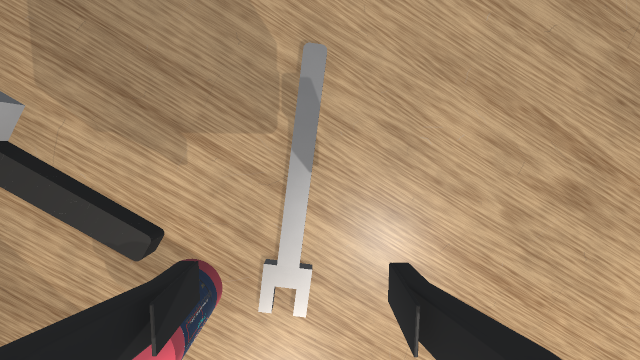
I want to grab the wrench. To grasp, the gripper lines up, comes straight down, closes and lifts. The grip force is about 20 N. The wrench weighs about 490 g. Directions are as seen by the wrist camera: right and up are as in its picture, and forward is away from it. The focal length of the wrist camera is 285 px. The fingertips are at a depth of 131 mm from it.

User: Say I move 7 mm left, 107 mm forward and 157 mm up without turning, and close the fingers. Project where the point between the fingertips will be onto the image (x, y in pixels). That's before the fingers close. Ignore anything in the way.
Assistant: [297, 48]

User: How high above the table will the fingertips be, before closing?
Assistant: 7 mm

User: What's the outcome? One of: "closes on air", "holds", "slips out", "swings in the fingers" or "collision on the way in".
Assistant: swings in the fingers

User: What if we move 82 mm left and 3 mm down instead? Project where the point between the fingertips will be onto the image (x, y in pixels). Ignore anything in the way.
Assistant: [116, 286]

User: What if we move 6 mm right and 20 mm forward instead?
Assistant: [309, 267]
